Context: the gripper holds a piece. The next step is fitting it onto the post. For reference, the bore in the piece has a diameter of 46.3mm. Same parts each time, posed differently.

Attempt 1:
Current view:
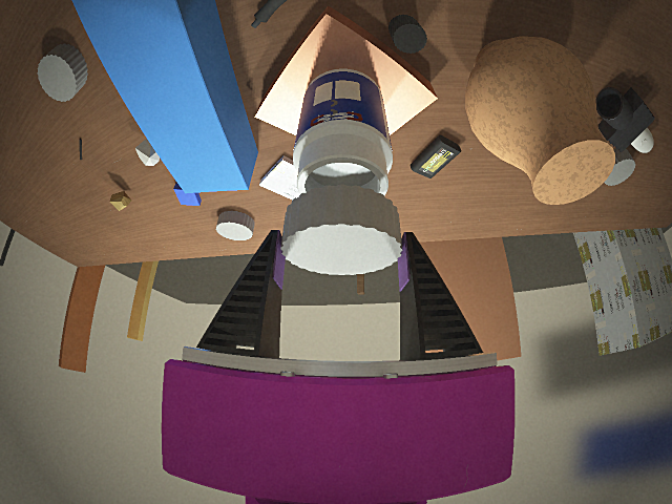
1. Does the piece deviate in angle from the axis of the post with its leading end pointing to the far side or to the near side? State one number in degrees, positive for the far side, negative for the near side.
0
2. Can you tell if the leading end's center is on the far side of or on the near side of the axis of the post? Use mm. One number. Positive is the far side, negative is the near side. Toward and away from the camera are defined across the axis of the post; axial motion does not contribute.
0.0
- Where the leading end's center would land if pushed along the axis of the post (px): (342, 188)

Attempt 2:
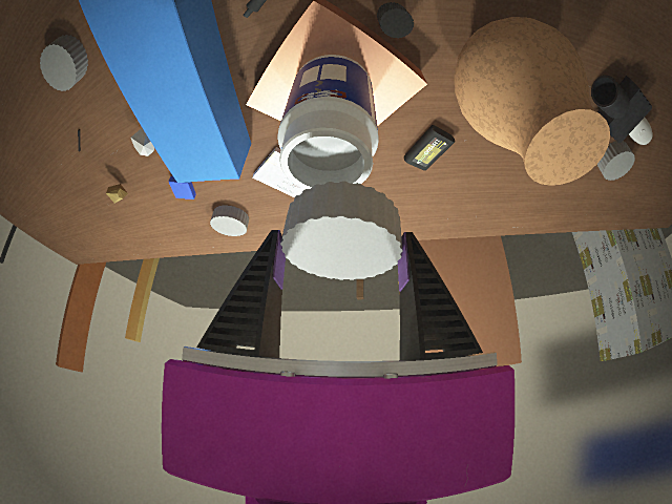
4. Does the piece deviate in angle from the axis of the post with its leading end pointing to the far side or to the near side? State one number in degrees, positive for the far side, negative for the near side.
4
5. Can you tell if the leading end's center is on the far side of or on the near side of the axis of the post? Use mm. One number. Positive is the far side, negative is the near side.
9.8
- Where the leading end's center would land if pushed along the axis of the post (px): (344, 179)

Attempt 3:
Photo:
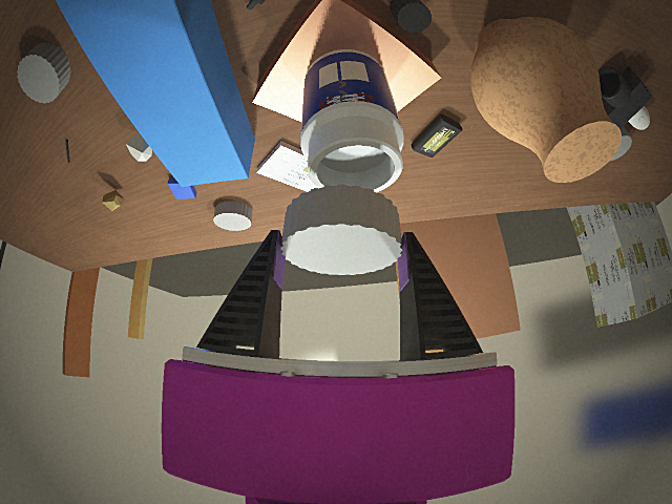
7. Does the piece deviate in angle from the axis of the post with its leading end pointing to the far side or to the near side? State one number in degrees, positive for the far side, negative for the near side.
4
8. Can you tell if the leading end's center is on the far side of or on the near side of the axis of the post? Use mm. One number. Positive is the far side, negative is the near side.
6.1
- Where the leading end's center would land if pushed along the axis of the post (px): (339, 181)

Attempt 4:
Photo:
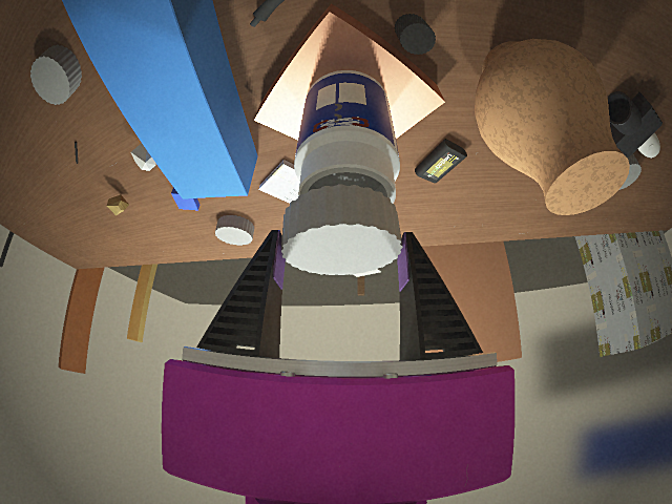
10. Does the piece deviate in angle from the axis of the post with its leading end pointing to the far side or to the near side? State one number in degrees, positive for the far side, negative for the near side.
0
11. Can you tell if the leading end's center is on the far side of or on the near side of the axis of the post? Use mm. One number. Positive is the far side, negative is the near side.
3.4
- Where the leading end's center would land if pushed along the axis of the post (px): (340, 203)

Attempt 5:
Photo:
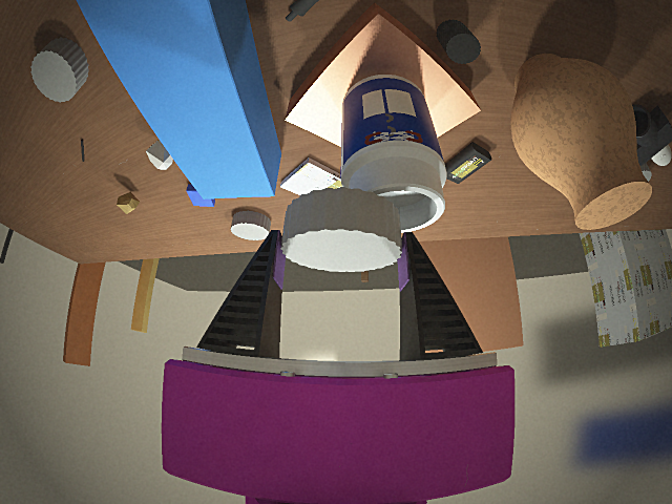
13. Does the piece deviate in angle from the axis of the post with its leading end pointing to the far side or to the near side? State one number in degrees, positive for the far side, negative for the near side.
-1
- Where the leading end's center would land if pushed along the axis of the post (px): (342, 212)
